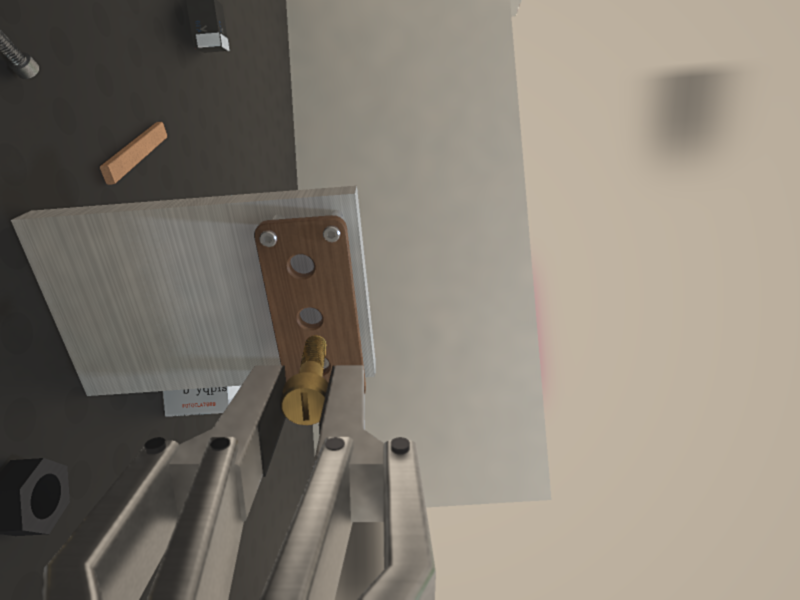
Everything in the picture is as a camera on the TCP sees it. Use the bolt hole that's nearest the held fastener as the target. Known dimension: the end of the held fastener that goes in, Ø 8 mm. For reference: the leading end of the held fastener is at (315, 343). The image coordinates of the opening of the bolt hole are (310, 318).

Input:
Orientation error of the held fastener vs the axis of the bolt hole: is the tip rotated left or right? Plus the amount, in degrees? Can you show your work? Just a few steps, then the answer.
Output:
Tip at (315, 343)
30 mm back along its center line: (307, 392)
If it were straight, that would be at (303, 394)
The difference has a component of 3.0 px right
At about 3.21 px/mm, that's 3.0 / 3.21 = 0.9 mm
Its rear end leans asin(0.9 / 30) = 2° that way, so its tip points left
=> 2° left
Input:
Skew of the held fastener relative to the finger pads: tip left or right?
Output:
Left
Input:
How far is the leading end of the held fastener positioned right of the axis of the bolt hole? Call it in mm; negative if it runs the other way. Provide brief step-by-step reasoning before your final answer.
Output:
Tip at (315, 343), bolt hole at (310, 318)
Gap along the axis ≈ 19.5 mm
Pushed straight in, it lands at (321, 318)
Its miss has a component of 11.3 px right
Scale that way ≈ 2.51 px/mm
Offset = 11.3 / 2.51 = 4.5 mm
=> 4.5
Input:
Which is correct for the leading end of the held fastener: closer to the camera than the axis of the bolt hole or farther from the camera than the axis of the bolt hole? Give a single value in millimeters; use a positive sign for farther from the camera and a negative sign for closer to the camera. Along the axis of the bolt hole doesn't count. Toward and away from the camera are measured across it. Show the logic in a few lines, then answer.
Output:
Tip at (315, 343), bolt hole at (310, 318)
Gap along the axis ≈ 19.5 mm
Pushed straight in, it lands at (321, 318)
Its miss has a component of 3.4 px closer to the camera
Scale that way ≈ 2.16 px/mm
Offset = 3.4 / 2.16 = 1.6 mm
=> -1.6
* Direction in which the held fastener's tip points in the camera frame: [-0.05, -0.43, 0.90]
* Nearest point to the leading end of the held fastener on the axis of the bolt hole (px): (302, 344)
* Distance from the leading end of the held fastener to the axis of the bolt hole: 4.8 mm
